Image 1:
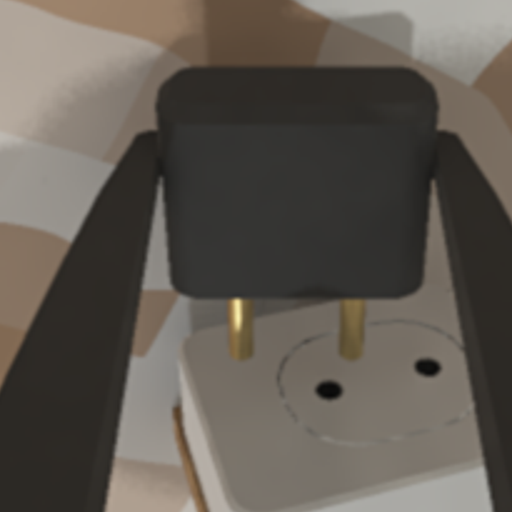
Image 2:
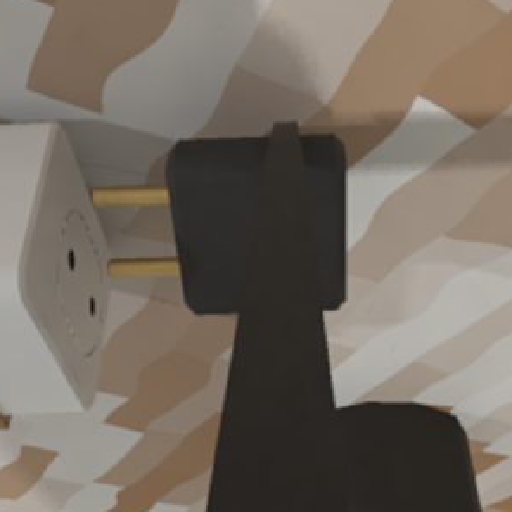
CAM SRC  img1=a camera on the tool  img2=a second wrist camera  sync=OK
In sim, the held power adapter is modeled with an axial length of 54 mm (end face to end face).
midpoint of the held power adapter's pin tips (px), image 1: [296, 354]
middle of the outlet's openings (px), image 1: [379, 378]
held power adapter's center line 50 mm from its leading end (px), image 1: [297, 107]
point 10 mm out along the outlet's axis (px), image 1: [381, 336]
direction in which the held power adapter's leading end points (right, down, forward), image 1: [0.00, 0.82, 0.57]
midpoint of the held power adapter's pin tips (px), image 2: [101, 234]
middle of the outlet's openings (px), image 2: [82, 284]
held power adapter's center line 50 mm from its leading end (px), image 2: [327, 226]
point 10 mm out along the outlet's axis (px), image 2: [125, 282]
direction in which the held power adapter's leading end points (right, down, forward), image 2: [-1.00, 0.04, 0.02]
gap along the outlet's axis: 7.6 mm
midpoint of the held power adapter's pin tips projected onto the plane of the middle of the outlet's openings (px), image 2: [67, 235]
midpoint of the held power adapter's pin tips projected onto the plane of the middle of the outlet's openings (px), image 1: [296, 385]

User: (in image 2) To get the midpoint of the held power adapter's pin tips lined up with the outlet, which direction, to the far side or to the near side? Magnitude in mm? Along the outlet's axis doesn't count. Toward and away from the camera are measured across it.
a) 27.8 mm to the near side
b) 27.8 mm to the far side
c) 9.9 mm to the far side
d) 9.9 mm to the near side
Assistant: c

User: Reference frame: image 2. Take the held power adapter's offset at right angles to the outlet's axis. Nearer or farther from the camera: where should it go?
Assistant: farther

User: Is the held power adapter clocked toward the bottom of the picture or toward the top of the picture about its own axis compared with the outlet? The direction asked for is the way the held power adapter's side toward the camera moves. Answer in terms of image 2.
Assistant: up

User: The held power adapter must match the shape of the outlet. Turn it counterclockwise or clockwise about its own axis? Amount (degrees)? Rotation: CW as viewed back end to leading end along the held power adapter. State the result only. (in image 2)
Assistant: counterclockwise, 18°

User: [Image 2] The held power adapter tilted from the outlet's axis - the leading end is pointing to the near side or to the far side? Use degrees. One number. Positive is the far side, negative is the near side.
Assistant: +1

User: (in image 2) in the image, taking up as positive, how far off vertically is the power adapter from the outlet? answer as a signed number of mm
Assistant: +11.2 mm

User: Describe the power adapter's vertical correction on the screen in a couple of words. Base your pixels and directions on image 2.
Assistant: Move it down

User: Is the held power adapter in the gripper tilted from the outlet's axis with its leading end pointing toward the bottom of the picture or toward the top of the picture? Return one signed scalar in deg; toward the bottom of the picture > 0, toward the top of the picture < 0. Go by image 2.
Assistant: -1

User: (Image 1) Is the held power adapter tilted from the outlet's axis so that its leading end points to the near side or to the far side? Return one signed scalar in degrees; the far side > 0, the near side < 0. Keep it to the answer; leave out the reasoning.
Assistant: +1
